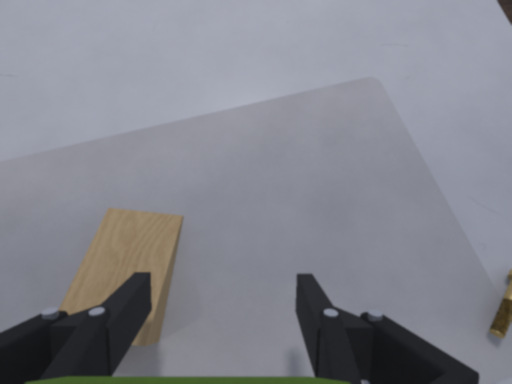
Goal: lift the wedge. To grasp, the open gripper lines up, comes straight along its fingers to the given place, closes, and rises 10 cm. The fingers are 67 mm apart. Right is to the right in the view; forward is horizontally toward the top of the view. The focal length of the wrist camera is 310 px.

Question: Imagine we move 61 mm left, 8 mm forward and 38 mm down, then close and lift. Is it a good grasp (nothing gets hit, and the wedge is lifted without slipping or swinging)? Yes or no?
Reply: Yes

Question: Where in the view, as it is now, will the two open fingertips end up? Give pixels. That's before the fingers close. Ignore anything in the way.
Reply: (64, 280) and (180, 281)

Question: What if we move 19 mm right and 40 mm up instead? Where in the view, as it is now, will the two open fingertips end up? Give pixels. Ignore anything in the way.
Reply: (175, 283) and (369, 285)

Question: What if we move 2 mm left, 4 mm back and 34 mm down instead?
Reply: (164, 302) and (283, 303)

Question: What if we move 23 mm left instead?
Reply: (100, 291) and (246, 292)

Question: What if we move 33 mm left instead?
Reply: (77, 291) and (224, 292)
